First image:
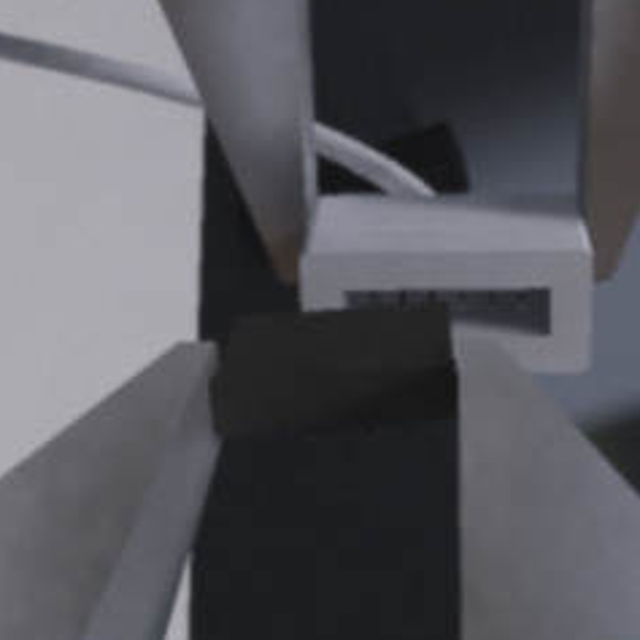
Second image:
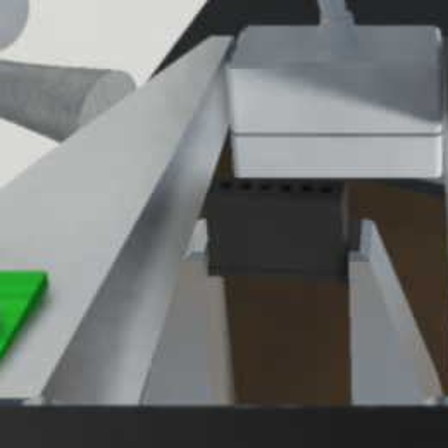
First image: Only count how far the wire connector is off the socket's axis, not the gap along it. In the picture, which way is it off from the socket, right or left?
left

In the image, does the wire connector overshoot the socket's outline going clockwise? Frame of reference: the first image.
No.

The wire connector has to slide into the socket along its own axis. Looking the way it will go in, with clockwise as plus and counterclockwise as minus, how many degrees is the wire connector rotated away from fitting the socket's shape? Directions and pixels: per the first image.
-4°

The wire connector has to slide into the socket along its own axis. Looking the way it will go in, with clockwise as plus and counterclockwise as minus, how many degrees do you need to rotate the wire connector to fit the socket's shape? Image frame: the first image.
+4°

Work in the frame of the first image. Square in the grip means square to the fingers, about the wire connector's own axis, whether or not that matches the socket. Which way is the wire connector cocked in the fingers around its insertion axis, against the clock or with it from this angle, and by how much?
Against the clock, 4°
